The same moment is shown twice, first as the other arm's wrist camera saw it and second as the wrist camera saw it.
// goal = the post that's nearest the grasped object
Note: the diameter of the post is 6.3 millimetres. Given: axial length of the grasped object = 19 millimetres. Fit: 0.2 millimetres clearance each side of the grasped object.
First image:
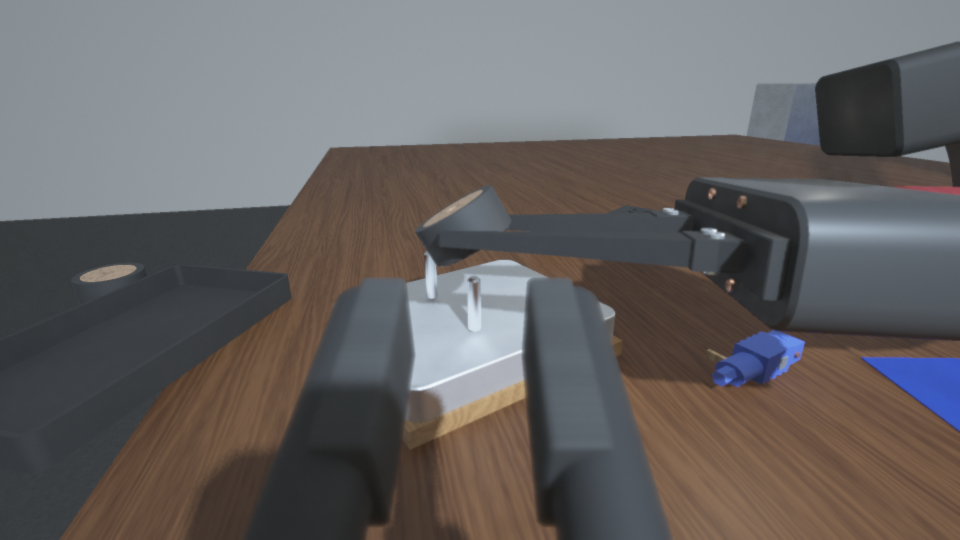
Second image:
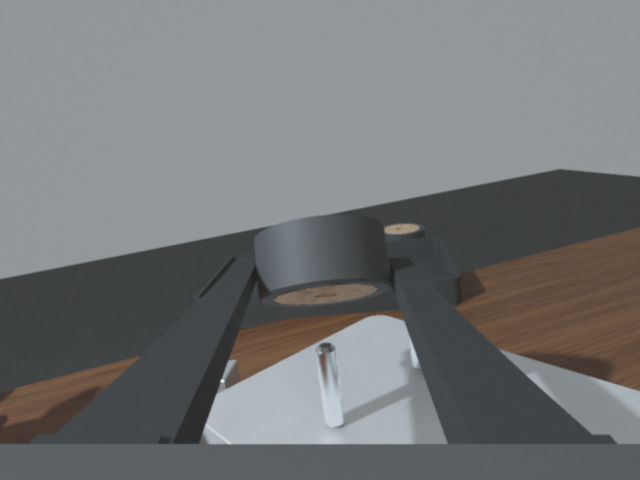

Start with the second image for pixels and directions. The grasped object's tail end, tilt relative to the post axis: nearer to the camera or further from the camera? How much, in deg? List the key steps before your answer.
If it were straight, the grasped object would be seen about 69° from end-on
It's seen about 99° from end-on
Its tail end leans 99 - 69 = 30° further from the camera, so its leading end points nearer to the camera
So: 30 degrees further
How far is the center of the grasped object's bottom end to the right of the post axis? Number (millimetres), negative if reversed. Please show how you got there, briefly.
Leading end at (326, 295), post at (325, 345)
Gap along the axis ≈ 16.2 mm
Pushed straight on, it lands at (332, 344)
Its miss has a component of 7.2 px to the right
Scale that way ≈ 3.22 px/mm
Offset = 7.2 / 3.22 = 2.2 mm
So: 2.2
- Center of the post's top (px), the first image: (473, 277)
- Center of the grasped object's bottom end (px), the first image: (473, 243)
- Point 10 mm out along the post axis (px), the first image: (473, 257)
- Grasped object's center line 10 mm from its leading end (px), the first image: (462, 224)
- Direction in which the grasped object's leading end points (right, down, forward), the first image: [0.51, 0.83, 0.25]
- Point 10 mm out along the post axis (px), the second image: (321, 315)
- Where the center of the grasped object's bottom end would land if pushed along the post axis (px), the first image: (474, 275)
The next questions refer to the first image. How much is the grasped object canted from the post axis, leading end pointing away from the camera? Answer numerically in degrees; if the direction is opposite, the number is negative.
-5
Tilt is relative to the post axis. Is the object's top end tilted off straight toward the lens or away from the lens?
Away from the lens, 5 degrees.
